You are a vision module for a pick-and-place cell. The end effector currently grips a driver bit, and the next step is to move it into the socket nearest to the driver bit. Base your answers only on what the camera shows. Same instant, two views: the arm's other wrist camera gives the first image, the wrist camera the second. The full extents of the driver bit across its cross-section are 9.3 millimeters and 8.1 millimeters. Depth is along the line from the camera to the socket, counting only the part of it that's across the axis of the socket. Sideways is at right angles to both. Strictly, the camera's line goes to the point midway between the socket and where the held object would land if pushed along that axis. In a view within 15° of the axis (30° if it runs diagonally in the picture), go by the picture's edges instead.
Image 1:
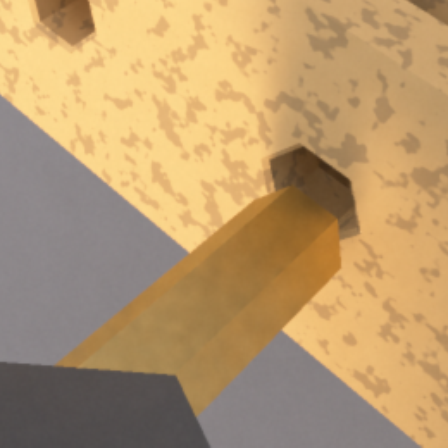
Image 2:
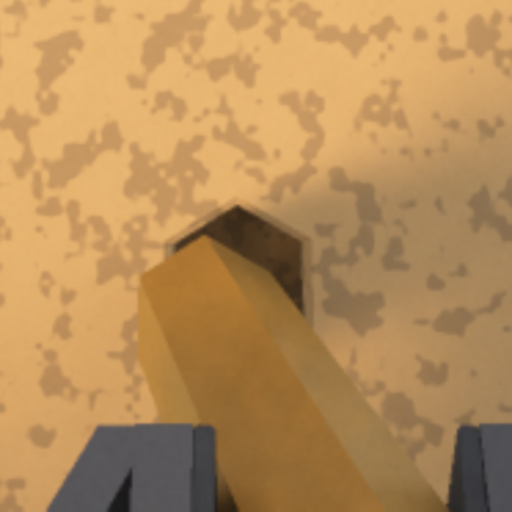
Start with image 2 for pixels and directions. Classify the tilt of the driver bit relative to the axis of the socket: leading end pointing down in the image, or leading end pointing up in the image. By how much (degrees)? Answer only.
Up, 1°

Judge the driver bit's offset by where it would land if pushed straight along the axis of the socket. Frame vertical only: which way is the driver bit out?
Toward the bottom

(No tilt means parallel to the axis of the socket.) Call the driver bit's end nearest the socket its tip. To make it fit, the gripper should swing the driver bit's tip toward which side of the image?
Right

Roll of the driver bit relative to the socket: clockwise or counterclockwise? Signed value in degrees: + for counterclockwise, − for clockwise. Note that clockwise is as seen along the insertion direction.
-1
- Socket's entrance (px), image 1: (309, 195)
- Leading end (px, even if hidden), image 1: (299, 230)
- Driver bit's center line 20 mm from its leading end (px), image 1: (176, 343)
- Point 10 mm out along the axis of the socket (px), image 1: (245, 255)
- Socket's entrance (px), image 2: (238, 284)
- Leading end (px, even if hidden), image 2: (202, 311)
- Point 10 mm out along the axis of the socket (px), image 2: (236, 323)
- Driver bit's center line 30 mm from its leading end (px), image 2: (294, 480)
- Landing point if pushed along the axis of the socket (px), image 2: (203, 303)
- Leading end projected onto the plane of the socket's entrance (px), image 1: (312, 218)

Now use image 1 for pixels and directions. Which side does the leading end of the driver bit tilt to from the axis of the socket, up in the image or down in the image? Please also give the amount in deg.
Down, 1°
